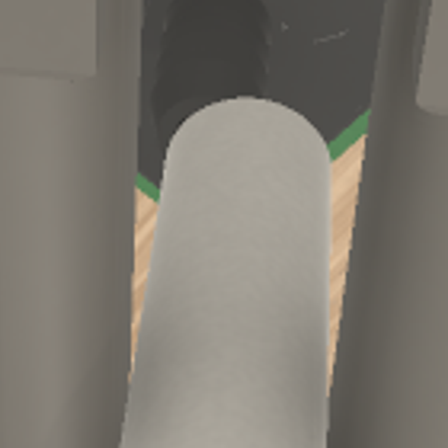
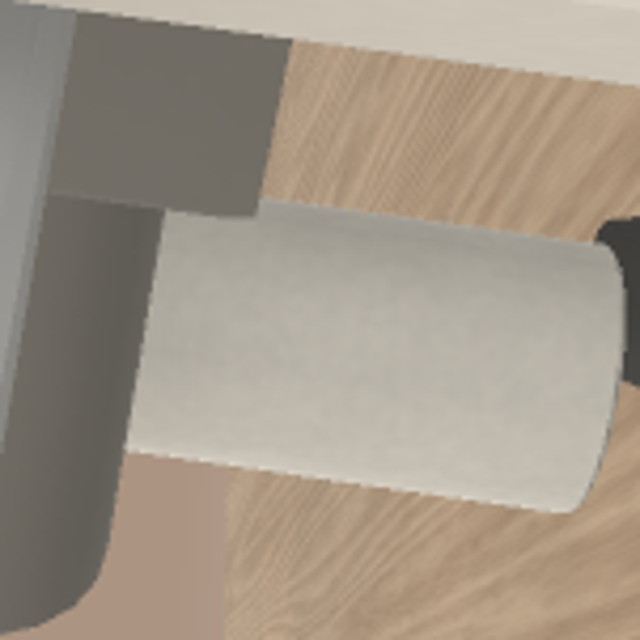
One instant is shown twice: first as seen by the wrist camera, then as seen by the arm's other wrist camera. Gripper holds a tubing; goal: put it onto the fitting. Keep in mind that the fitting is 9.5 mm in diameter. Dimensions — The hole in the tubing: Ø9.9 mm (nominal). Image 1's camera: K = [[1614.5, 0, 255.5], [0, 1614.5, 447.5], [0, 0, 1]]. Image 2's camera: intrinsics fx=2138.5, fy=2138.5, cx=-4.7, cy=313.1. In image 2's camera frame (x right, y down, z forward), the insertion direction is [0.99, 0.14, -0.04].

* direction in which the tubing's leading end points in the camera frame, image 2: [0.99, 0.14, -0.04]
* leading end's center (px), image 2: [587, 379]
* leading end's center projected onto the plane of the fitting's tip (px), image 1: [248, 168]
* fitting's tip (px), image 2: [597, 293]
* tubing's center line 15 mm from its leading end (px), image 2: [285, 336]
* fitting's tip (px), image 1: [203, 138]
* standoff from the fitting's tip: 0 mm
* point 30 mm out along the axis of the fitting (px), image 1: [172, 380]
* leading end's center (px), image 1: [248, 169]
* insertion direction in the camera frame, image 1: [0.04, -0.67, 0.74]
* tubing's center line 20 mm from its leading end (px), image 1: [235, 322]
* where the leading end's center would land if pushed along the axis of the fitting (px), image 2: [590, 380]

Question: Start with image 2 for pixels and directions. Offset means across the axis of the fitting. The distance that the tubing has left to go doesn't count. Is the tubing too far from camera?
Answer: No

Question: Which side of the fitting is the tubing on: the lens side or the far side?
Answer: the lens side
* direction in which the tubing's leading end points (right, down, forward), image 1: [0.04, -0.67, 0.74]
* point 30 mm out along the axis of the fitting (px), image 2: [2, 209]

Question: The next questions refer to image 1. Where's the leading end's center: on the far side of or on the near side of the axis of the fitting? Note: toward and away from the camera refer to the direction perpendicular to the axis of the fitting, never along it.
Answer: far side
